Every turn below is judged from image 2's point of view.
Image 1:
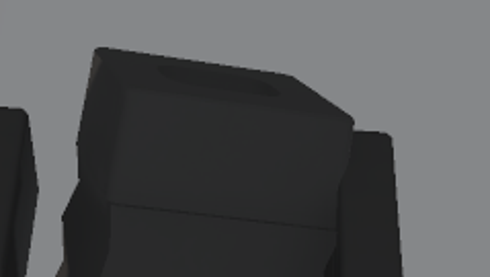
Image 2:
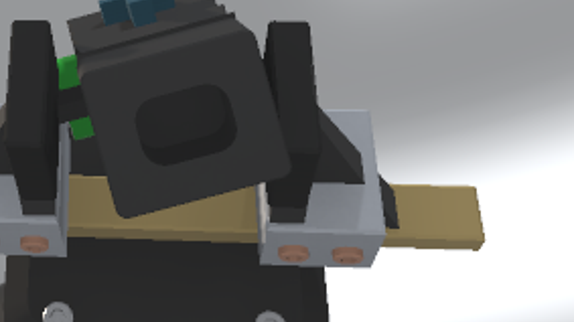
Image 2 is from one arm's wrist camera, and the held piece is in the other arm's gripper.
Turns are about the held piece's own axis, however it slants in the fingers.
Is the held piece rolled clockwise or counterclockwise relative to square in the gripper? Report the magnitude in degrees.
15° counterclockwise
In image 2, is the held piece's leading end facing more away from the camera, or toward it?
toward
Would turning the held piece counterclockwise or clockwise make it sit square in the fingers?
clockwise
